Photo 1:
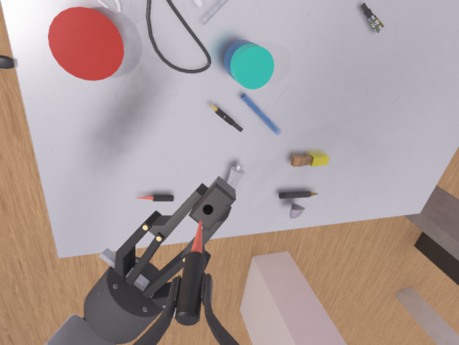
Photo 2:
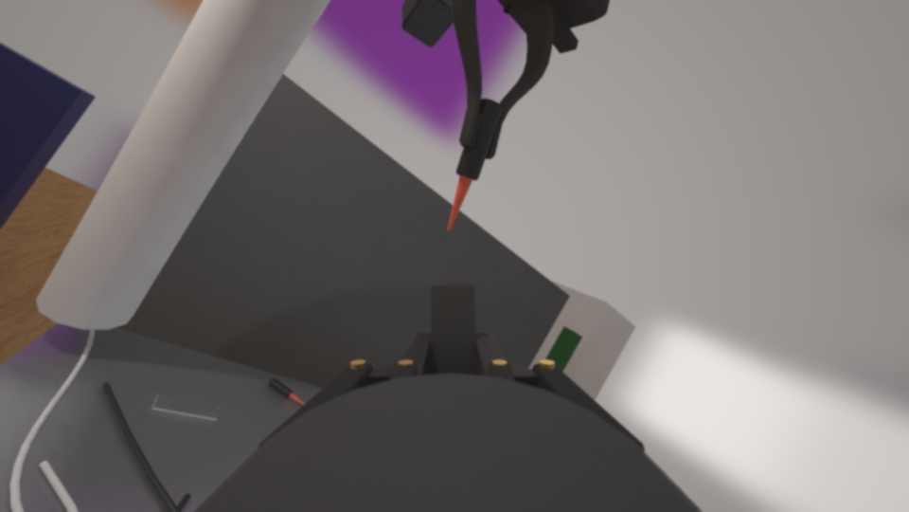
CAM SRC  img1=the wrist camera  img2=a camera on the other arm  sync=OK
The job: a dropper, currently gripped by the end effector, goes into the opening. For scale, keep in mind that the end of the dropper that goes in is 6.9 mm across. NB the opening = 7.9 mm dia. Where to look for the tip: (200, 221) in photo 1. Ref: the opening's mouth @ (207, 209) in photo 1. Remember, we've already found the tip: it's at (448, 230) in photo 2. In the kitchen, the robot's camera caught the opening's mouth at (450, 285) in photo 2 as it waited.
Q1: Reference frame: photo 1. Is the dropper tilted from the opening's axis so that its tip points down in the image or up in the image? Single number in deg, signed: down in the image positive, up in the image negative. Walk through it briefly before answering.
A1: Tip at (200, 221)
50 mm back along its center line: (190, 293)
If it were straight, that would be at (189, 249)
The difference has a component of 50.0 px down in the image
At about 1.96 px/mm, that's 50.0 / 1.96 = 25.5 mm
Its rear end leans asin(25.5 / 50) = 31° that way, so its tip points up in the image
So: -31
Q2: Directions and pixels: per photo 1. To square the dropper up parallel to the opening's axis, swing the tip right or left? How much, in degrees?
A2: left, 1 degree
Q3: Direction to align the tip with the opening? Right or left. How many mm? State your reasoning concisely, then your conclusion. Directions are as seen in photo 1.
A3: Tip at (200, 221), opening at (207, 209)
Gap along the axis ≈ 27.6 mm
Pushed straight in, it lands at (204, 211)
Its miss has a component of 3.3 px left
Scale that way ≈ 1.35 px/mm
Offset = 3.3 / 1.35 = 2.4 mm
So: right, 2.4 mm
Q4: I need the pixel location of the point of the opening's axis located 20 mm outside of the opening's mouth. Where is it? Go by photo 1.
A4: (205, 216)
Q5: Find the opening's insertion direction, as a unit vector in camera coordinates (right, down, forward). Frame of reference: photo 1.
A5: [0.01, -0.10, 1.00]
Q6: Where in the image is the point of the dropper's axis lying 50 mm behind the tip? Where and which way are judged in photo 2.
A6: (481, 132)
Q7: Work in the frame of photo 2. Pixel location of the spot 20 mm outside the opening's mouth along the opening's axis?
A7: (450, 246)
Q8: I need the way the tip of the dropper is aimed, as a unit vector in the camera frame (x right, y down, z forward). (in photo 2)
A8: [-0.32, 0.93, 0.19]
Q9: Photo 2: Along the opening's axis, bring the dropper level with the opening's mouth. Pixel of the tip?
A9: (448, 284)
